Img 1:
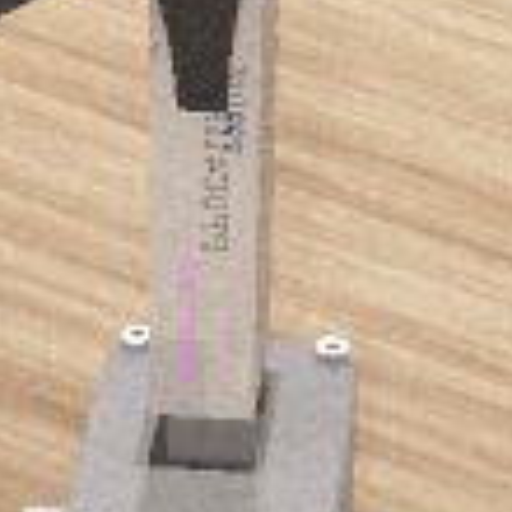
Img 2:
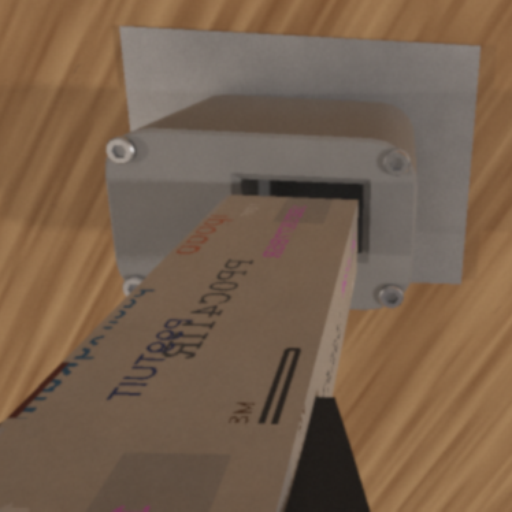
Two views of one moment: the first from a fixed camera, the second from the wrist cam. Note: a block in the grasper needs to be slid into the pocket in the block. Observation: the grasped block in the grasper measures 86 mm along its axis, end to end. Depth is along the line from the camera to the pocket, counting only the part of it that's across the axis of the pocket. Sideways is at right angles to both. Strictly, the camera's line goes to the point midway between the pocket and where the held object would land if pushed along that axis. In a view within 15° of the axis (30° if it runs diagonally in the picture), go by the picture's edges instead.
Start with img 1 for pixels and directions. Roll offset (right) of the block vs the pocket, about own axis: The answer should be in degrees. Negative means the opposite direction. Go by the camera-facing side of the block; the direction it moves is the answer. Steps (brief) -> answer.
Across its tip, its midline runs from [159, 369] to [261, 375]
Matched to the pocket, that would run from [159, 369] to [261, 375]
So it's rolled about 0°
=> 0
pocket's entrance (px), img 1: [209, 416]
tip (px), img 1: [210, 372]
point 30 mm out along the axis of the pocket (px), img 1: [211, 276]
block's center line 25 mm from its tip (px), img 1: [212, 254]
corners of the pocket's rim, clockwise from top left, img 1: [168, 368], [270, 374], [253, 466], [145, 460]
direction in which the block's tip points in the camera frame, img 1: [-0.07, 0.89, 0.45]
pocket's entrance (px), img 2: [301, 219]
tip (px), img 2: [293, 234]
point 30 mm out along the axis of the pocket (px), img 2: [274, 272]
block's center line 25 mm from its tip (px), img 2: [268, 282]
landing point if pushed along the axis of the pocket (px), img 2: [301, 219]
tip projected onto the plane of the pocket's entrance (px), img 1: [209, 416]
